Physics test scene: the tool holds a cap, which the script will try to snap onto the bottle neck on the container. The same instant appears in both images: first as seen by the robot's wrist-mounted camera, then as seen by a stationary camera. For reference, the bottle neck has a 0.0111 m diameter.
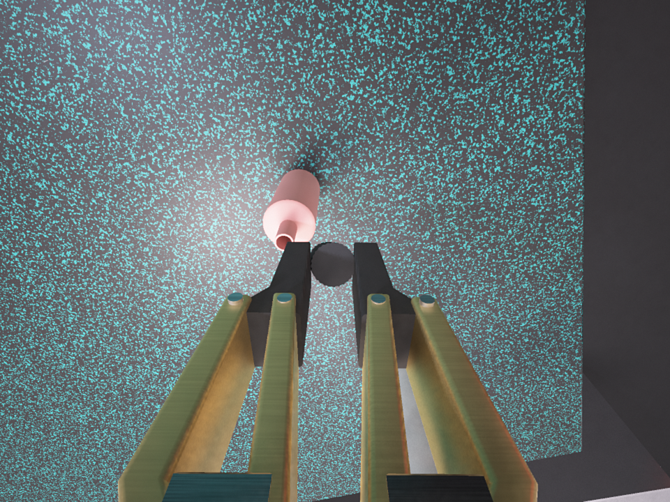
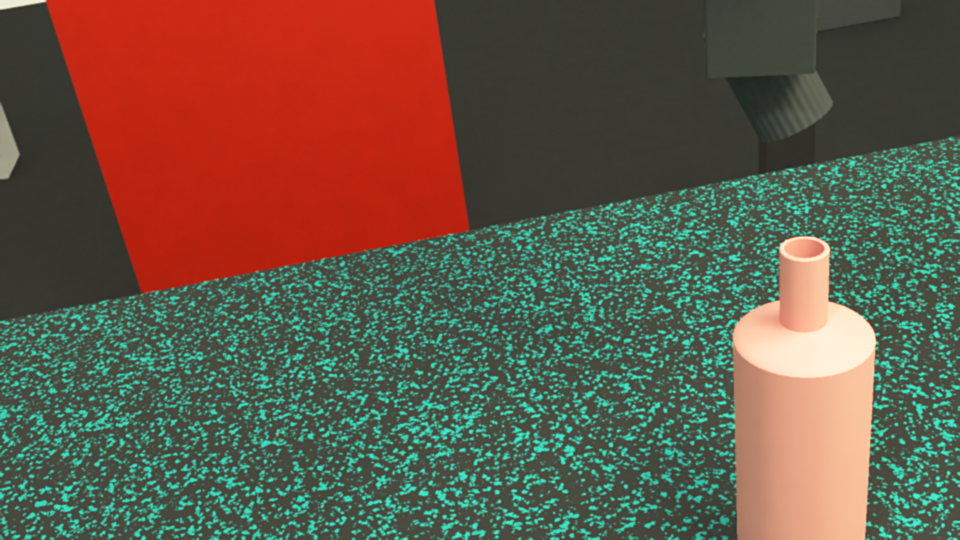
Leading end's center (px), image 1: (327, 260)
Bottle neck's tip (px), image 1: (284, 242)
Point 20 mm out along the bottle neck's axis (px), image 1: (278, 260)
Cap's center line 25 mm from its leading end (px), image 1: (332, 264)
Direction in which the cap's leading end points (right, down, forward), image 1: [-0.12, -0.04, 0.99]
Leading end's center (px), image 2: (795, 120)
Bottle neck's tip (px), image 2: (804, 248)
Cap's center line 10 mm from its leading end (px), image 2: (776, 85)
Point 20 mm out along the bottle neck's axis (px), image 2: (805, 170)
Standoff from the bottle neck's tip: 21.1 mm
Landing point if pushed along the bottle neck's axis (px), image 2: (795, 198)
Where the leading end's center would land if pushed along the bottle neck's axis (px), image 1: (327, 241)

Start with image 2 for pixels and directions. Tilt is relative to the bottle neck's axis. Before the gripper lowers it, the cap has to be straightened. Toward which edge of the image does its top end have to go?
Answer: Right

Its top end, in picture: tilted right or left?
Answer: left

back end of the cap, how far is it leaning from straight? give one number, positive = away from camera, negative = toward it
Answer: +6°

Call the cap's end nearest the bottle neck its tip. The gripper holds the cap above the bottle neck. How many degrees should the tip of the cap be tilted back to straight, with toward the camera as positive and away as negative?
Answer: -6°

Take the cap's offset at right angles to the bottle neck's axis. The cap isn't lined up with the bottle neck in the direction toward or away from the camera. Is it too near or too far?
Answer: Too far

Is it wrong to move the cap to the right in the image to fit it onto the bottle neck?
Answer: No

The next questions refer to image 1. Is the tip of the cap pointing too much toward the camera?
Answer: No

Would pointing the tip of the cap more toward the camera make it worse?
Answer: No
